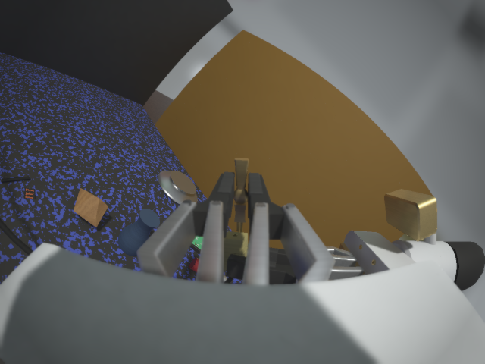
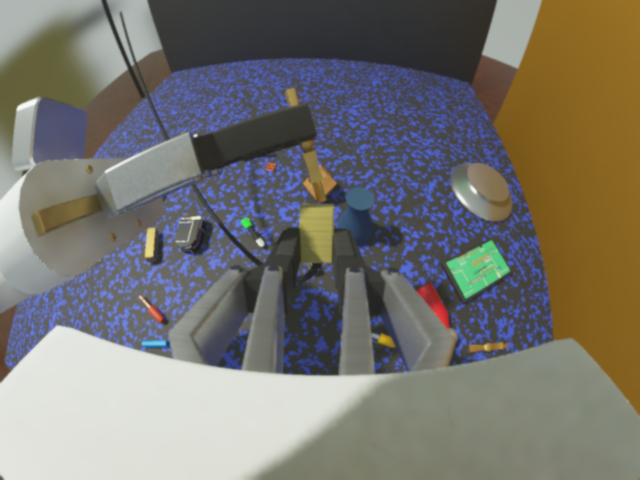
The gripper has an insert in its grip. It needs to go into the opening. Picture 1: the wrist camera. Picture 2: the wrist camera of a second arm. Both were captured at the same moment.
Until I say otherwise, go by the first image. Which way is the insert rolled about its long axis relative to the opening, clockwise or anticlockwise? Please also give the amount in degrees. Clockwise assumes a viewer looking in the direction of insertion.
Unclear from this view: probably between 9° clockwise and 28° anticlockwise. A closer look or another angle would help.

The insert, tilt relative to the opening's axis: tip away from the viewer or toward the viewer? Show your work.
If it were straight, the insert would be seen about 72° from end-on
It's seen about 55° from end-on
Its tail end leans 72 - 55 = 17° toward the viewer, so its tip points away from the viewer
Answer: Away

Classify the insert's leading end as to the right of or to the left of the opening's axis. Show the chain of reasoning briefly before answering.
Tip at (239, 231), opening at (234, 235)
Gap along the axis ≈ 3.1 mm
Pushed straight in, it lands at (239, 234)
Its miss has a component of 5.1 px to the right
Scale that way ≈ 1.15 px/mm
Offset = 5.1 / 1.15 = 4.4 mm
Answer: Right

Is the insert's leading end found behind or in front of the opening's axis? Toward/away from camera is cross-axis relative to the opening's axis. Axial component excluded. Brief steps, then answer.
The first image: tip at (239, 231), opening at (234, 235)
The second image: tip at (322, 201), opening at (317, 205)
Let g be the gap along the axis, d the offset away from the first image's camera, and s the offset to the right in the first image
s ≈ 4.4 mm
In the first image it looks 3.5 mm out along the axis: 0.94 g + 0.33 d = 3.5
In the second image it looks 2.7 mm across the axis (right is positive): 0.97 d + 0.25 s = 2.7
Solving: g = 3.1 mm, d = 1.6 mm
Answer: Behind
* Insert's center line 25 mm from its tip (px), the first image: (240, 206)
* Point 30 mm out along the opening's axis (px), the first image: (234, 201)
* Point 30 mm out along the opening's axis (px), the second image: (317, 153)
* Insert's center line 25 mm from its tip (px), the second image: (309, 157)
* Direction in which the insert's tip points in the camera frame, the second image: [0.27, 0.90, 0.34]
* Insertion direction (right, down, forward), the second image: [-0.01, 0.97, 0.25]
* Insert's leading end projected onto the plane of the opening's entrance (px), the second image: (321, 206)
